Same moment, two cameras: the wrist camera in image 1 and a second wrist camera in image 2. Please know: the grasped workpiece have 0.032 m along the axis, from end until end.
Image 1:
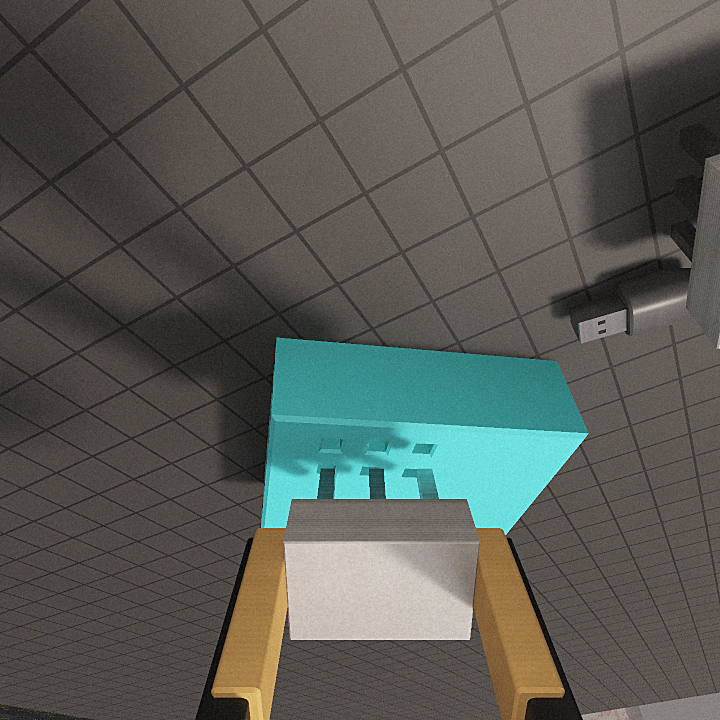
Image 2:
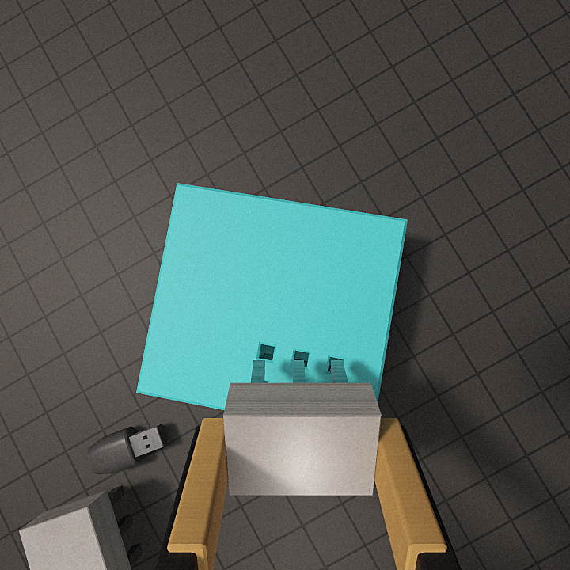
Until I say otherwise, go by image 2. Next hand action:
Swing the grasped workpiece's back end 3 deg to the left and 25 deg toward the top of the picture, pivoting on its leading end. Roll it 9 deg clockwise, as seen from its back end. Then guide it straight in.
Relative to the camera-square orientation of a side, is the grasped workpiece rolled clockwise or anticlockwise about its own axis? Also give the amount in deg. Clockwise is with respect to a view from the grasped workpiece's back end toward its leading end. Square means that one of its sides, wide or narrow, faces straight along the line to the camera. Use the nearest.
3 deg clockwise
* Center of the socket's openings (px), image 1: (373, 461)
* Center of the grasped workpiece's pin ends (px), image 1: (376, 494)
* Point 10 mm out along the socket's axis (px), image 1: (377, 495)
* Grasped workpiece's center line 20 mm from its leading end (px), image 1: (378, 550)
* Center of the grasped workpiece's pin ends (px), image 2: (297, 381)
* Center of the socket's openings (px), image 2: (297, 376)
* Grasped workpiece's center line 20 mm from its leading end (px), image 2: (299, 424)
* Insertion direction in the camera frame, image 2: [0.06, 0.06, 1.00]
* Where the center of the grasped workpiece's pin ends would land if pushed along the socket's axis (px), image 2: (298, 376)
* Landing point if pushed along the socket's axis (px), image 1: (373, 461)
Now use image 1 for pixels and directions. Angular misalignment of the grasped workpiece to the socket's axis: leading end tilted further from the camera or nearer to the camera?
Further
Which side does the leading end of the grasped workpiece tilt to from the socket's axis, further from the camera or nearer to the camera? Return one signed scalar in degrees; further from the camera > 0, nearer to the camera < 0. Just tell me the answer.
25
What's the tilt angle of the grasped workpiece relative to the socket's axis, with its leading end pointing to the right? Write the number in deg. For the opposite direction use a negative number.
1
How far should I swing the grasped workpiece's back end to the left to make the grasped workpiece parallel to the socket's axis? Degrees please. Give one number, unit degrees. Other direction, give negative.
-1
